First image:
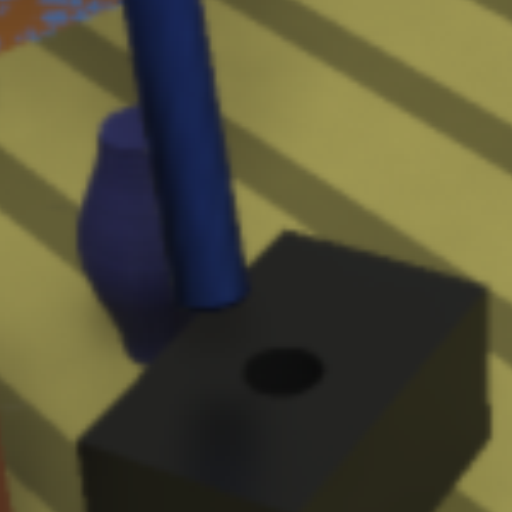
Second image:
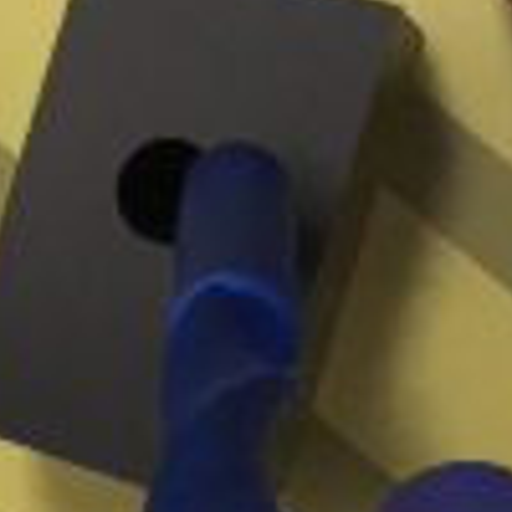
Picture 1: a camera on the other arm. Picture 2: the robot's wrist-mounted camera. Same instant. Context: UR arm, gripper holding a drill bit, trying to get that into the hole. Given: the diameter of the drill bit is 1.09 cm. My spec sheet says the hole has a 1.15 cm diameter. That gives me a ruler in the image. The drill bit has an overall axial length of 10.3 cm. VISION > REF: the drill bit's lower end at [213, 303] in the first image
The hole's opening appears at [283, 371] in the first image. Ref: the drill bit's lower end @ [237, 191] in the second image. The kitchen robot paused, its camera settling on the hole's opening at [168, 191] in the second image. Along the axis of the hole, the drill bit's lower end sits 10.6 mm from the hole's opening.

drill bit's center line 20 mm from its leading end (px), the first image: [189, 164]
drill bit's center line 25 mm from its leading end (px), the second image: [234, 264]
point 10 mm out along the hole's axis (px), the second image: [146, 188]
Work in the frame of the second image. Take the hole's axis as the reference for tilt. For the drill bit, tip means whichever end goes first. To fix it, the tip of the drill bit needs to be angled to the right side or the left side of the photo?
It needs to be angled to the right side.
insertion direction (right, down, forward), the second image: [0.13, 0.00, 0.99]
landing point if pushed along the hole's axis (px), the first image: [218, 363]
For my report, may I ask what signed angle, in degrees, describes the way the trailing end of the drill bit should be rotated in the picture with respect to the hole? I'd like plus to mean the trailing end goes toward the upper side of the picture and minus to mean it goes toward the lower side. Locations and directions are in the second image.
+17°
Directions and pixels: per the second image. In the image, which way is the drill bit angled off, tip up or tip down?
Tip up
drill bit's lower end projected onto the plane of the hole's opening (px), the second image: [255, 194]
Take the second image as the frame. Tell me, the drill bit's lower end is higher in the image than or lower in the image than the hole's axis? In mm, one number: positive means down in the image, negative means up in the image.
0.4
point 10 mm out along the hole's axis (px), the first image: [279, 314]
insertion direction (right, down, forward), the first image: [0.05, 0.84, 0.54]
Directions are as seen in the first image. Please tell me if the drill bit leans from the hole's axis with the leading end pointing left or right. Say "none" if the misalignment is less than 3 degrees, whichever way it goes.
right
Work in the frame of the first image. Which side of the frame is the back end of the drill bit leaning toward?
Left
